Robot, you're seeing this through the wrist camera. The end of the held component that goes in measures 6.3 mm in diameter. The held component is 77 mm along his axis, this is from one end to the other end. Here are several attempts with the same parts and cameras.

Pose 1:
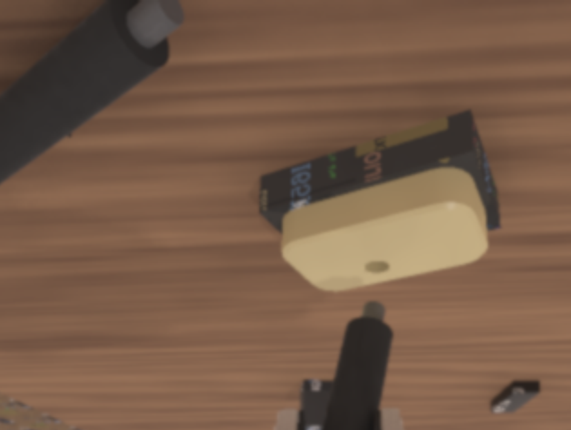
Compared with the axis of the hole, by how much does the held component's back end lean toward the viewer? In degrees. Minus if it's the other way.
15

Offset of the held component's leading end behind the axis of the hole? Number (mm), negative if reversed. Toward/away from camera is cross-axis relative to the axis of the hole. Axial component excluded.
-1.3

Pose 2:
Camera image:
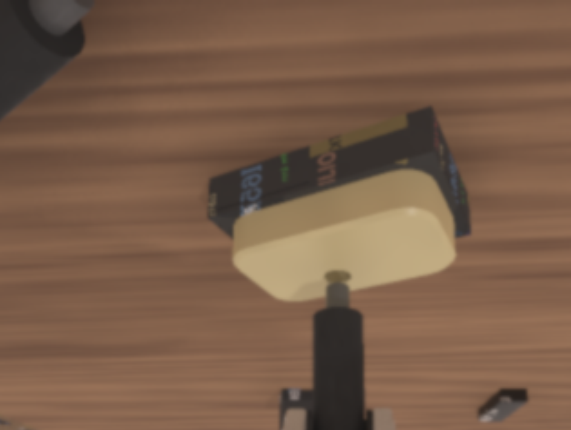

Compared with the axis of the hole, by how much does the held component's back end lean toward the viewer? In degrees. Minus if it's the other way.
0

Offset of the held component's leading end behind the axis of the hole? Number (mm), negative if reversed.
0.0

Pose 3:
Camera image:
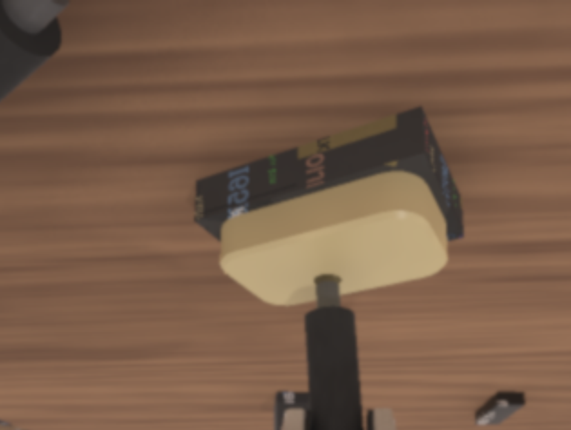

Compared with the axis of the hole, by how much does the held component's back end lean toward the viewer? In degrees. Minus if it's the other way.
-2

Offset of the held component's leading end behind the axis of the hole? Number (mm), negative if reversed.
1.4

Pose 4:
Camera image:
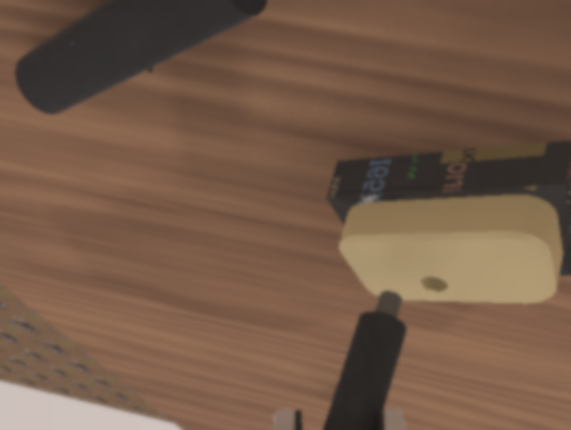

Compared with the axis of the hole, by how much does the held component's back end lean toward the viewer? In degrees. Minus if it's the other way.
3

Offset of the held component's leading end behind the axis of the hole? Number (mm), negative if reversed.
0.5

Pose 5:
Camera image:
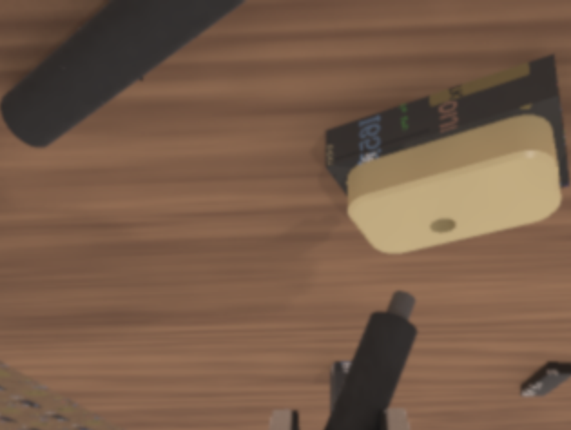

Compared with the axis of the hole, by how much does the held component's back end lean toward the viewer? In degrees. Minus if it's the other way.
4

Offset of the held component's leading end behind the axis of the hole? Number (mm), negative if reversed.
-5.8

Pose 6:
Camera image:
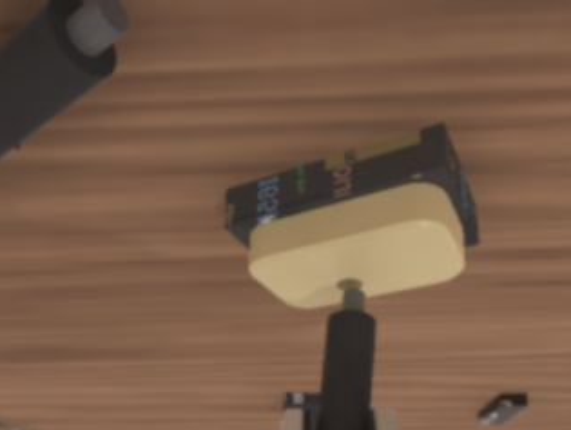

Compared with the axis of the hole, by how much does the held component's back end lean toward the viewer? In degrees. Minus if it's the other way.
6

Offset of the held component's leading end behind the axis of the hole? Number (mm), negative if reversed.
-1.1

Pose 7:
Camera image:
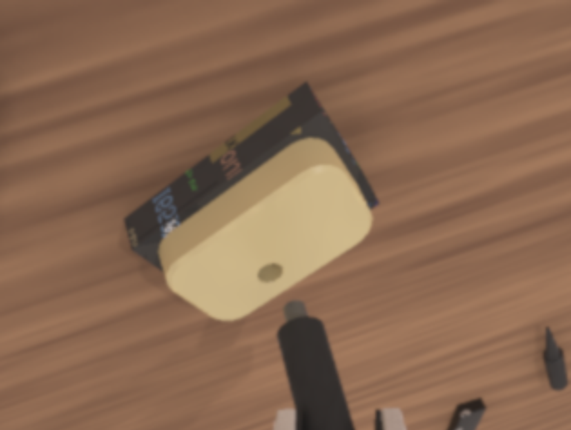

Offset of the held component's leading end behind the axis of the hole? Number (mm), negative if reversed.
6.8

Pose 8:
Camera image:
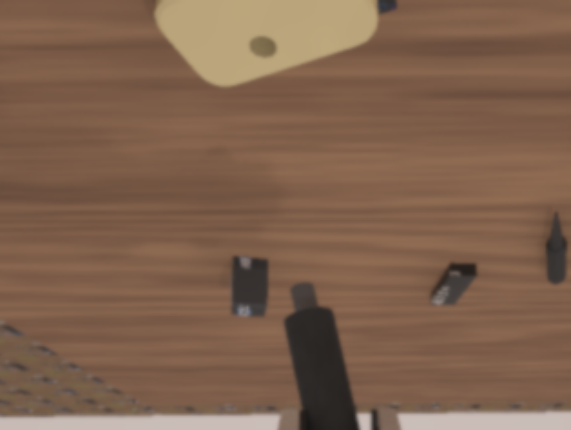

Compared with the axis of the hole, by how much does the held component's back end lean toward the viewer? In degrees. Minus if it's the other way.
2

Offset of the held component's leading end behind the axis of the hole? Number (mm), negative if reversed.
4.6
